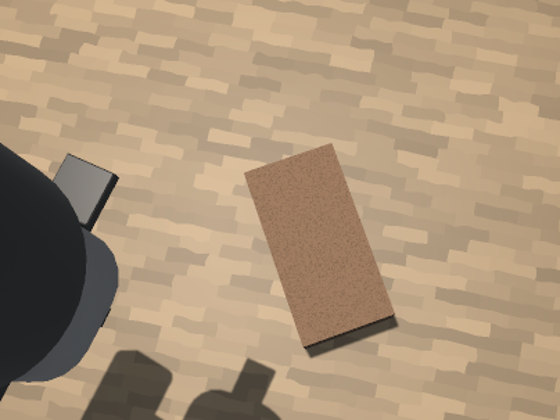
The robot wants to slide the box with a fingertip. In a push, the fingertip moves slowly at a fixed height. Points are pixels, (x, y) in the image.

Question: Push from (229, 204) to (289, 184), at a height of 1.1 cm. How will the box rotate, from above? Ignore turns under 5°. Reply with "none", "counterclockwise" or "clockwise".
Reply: clockwise
